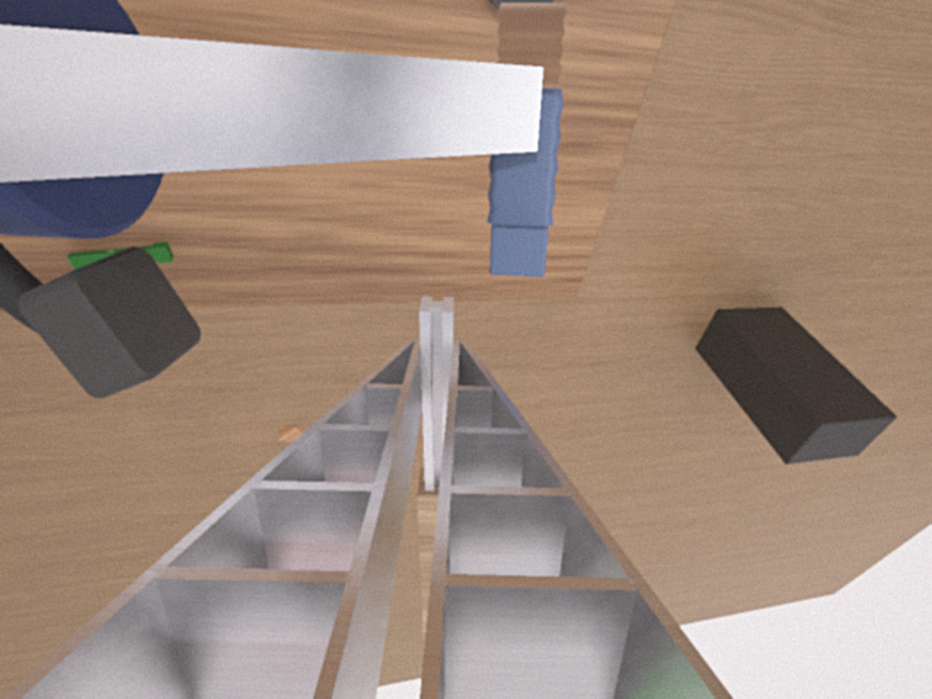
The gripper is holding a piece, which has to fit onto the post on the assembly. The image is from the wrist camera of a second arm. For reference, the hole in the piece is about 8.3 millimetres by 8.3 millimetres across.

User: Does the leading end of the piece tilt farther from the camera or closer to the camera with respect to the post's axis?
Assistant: Closer

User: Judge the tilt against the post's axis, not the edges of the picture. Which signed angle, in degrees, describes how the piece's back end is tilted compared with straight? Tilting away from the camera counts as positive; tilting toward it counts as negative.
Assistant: +7.2°

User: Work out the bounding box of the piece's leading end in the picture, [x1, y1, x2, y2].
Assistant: [489, 260, 544, 277]

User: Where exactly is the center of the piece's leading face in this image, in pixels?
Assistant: [517, 268]

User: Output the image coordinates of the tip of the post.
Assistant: [437, 304]

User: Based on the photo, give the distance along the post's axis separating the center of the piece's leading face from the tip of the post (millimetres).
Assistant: 1.1 mm

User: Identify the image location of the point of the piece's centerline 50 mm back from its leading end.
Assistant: [529, 63]

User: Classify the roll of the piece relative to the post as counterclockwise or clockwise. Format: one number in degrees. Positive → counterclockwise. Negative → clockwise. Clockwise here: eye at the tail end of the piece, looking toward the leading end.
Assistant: -5.5

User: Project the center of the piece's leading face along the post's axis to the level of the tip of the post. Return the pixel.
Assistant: [517, 272]

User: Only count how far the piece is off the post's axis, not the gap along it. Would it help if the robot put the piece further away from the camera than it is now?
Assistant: No

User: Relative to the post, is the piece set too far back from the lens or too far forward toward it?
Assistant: Too far back from the lens, 21.0 mm.

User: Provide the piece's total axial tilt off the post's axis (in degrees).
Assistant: 7.2°
